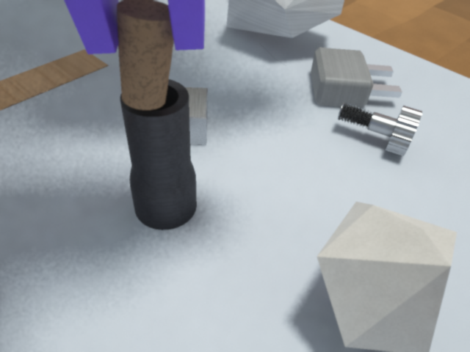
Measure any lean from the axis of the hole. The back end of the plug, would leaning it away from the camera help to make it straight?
No
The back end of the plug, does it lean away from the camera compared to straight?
Yes
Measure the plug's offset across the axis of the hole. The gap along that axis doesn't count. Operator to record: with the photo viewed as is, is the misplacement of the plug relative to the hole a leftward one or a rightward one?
Leftward
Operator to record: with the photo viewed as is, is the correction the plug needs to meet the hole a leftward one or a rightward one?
Rightward
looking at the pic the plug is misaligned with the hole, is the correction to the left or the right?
to the right
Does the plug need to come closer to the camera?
No.
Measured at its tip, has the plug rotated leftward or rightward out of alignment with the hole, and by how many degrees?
Leftward, 8°
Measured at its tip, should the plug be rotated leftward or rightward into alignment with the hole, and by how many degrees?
Rightward, 8°
